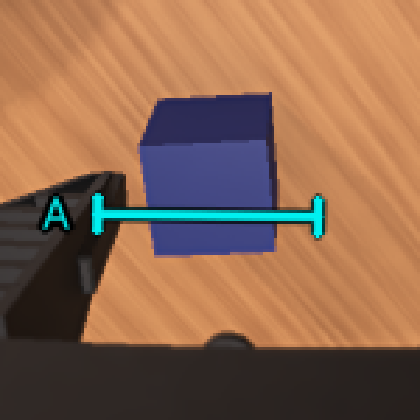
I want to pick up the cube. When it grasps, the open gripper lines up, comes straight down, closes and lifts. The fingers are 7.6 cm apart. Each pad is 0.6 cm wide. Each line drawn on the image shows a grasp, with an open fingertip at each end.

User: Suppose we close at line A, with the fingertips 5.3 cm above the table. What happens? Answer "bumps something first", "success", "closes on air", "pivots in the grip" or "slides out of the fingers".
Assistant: closes on air
